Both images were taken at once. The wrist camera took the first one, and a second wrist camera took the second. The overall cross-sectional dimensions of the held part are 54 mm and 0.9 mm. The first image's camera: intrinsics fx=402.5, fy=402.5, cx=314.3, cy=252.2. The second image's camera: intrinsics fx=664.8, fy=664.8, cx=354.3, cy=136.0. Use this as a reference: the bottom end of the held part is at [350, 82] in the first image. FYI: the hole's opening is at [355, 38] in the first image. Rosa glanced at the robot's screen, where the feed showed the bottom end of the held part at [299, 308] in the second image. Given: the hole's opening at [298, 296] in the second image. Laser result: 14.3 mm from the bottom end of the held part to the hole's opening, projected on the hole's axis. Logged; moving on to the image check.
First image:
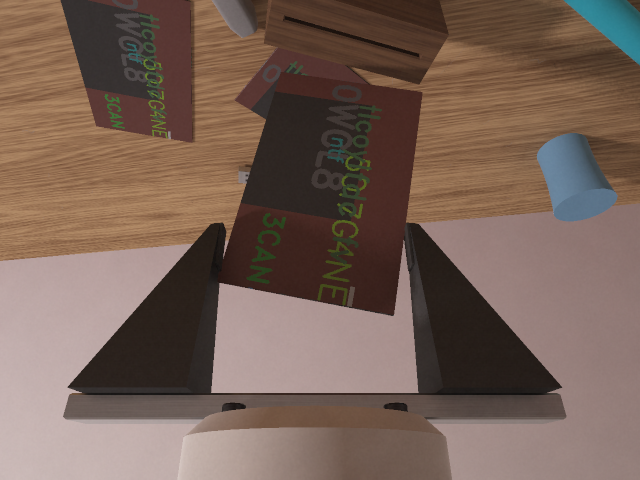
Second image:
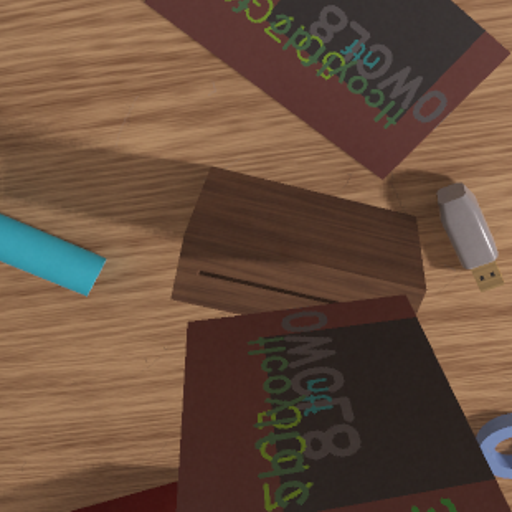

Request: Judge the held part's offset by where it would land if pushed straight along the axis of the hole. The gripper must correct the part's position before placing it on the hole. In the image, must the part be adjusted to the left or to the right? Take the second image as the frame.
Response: To the left
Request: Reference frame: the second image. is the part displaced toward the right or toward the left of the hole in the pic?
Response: toward the right
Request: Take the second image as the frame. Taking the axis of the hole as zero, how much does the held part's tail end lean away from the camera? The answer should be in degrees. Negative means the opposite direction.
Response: -9
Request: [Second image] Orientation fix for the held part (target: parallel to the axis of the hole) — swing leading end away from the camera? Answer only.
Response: no
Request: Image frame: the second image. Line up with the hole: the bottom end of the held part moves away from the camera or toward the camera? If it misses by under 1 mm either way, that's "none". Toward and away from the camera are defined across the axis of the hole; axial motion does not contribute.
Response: away
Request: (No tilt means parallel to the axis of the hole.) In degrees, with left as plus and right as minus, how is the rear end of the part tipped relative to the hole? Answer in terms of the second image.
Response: -11°
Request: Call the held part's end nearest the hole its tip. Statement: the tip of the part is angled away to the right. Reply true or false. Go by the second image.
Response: false
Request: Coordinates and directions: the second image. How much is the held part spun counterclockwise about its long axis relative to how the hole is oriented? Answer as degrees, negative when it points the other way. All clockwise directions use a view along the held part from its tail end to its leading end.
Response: 16
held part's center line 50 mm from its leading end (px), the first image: [325, 195]
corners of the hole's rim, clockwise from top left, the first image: [288, 17], [418, 54], [417, 57], [287, 21]
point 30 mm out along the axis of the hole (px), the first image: [360, 92]
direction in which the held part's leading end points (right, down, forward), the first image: [0.20, -0.91, 0.37]
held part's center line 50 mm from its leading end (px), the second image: [333, 469]
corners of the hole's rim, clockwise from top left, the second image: [203, 272], [390, 315], [389, 318], [202, 276]
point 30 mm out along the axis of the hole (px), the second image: [287, 382]
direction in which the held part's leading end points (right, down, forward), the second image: [-0.20, -0.33, 0.92]
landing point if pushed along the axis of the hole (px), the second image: [303, 271]
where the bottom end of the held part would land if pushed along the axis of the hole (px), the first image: [349, 58]
